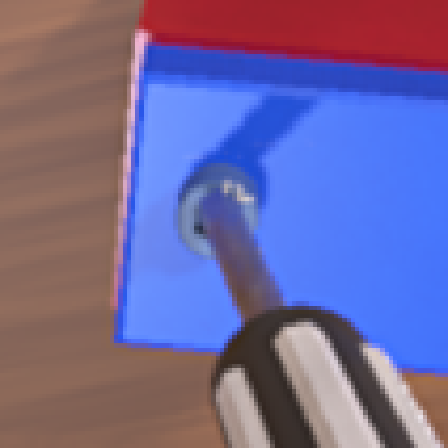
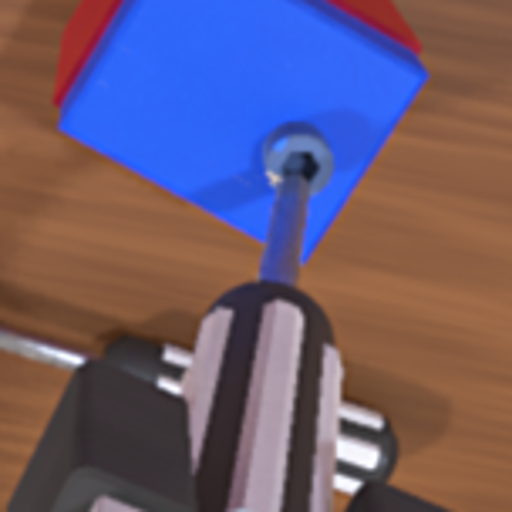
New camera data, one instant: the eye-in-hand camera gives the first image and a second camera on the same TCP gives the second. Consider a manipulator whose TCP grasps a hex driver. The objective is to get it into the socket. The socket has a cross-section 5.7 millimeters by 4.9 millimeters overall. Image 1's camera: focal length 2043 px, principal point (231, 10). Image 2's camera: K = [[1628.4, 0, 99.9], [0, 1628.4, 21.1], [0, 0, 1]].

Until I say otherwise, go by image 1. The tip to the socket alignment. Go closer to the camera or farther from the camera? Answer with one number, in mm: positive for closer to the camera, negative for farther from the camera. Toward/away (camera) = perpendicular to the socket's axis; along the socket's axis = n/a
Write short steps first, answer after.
Image 1: tip at (217, 208), socket at (217, 222)
Image 2: tip at (293, 187), socket at (300, 167)
Let g be the gap along the axis, d the offset away from image 1's camera, and s the offset to the right in image 1
s ≈ -0.1 mm
In image 1 it looks -1.6 mm out along the axis: 0.34 g + 0.94 d = -1.6
In image 2 it looks 2.4 mm out along the axis: 0.34 g - 0.65 d - 0.68 s = 2.4
Solving: g = 2.1 mm, d = -2.5 mm
So: -2.5
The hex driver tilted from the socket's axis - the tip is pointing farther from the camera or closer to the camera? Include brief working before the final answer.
Tip at (217, 208)
50 mm back along its center line: (289, 370)
If it were straight, that would be at (205, 397)
The difference has a component of 28.9 px closer to the camera
At about 10.33 px/mm, that's 28.9 / 10.33 = 2.8 mm
Its rear end leans asin(2.8 / 50) = 3° that way, so its tip points farther from the camera
So: Farther
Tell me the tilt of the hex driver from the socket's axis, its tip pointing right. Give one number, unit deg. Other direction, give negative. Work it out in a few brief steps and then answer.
Tip at (217, 208)
50 mm back along its center line: (289, 370)
If it were straight, that would be at (205, 397)
The difference has a component of 81.7 px right
At about 11.28 px/mm, that's 81.7 / 11.28 = 7.2 mm
Its rear end leans asin(7.2 / 50) = 8° that way, so its tip points left
So: -8
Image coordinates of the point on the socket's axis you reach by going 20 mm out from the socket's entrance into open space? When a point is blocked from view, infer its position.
(213, 287)
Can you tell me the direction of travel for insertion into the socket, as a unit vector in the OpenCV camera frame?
[0.01, -0.24, 0.97]
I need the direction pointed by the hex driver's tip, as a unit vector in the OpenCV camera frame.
[-0.13, -0.20, 0.97]
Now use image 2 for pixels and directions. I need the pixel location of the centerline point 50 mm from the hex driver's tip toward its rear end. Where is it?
(269, 331)
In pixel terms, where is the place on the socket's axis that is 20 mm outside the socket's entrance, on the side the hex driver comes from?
(316, 218)
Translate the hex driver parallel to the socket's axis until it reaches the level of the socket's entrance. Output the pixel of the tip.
(292, 182)
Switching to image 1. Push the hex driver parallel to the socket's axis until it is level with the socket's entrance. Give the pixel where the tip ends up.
(218, 201)
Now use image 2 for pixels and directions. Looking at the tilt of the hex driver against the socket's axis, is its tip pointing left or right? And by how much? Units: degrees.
Right, 8°
